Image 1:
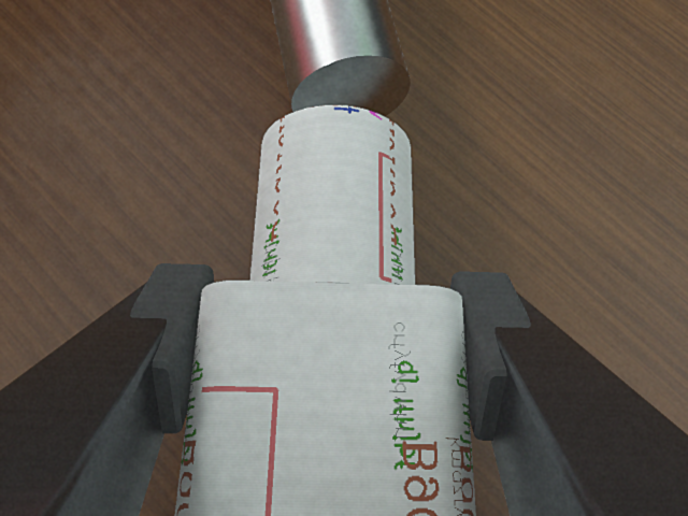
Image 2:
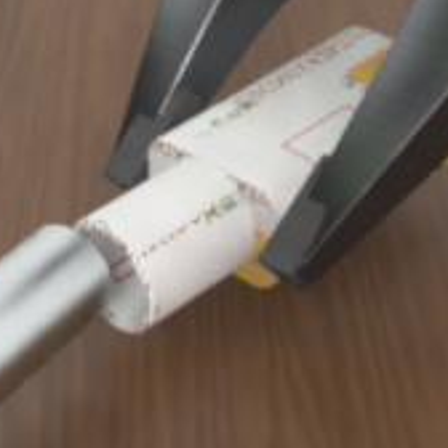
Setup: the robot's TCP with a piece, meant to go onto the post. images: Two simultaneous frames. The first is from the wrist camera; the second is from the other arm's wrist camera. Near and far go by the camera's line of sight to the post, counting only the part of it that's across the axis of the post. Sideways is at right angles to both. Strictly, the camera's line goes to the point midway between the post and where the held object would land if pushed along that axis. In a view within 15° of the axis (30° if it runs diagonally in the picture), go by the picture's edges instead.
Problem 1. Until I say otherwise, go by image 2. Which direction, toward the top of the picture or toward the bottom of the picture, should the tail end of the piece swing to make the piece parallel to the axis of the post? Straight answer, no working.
Up
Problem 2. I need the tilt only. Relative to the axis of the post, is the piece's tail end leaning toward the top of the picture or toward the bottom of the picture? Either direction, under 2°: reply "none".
Down
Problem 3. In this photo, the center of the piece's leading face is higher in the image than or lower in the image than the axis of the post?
Lower
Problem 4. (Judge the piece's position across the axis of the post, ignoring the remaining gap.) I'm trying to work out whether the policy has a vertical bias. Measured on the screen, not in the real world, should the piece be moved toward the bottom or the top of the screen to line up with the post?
Top
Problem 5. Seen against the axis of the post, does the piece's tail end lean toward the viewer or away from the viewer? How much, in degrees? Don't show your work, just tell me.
11° toward
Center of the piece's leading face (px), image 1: (336, 150)
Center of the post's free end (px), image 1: (351, 96)
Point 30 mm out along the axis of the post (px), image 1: (398, 290)
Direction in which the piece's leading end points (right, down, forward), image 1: [0.02, -0.92, 0.39]
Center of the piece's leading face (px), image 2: (108, 278)
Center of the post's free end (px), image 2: (70, 271)
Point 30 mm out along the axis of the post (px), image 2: (168, 189)
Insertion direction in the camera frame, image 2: [-0.59, 0.59, -0.55]
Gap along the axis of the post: 6.2 mm
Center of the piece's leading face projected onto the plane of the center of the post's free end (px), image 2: (87, 296)
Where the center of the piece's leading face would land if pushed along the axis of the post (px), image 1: (328, 115)
